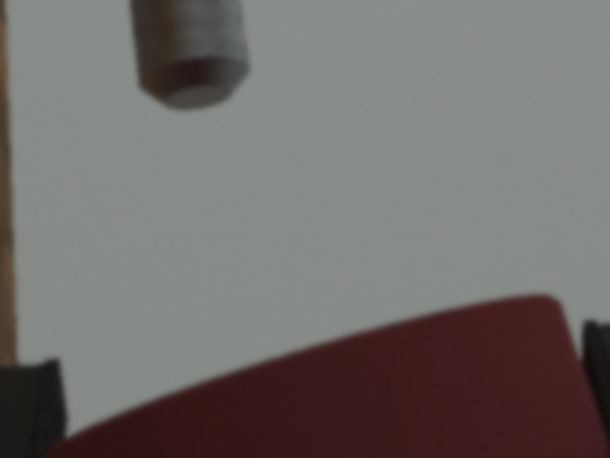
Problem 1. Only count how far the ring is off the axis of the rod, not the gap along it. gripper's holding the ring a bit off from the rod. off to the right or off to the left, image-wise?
to the right

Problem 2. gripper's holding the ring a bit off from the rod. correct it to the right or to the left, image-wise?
to the left

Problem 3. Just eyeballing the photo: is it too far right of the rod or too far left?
It's too far right.

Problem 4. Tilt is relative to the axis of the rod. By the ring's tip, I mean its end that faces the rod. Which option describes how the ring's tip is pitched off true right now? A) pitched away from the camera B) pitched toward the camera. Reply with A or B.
B

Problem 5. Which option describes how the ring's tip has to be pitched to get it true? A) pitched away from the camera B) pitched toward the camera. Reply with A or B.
A

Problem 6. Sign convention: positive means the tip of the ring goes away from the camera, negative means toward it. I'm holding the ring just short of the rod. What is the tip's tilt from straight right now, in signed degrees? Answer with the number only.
-3.8

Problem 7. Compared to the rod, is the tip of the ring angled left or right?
Left.

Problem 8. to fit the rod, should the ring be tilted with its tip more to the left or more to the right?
right

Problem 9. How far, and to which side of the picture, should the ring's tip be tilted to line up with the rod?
6.4° to the right
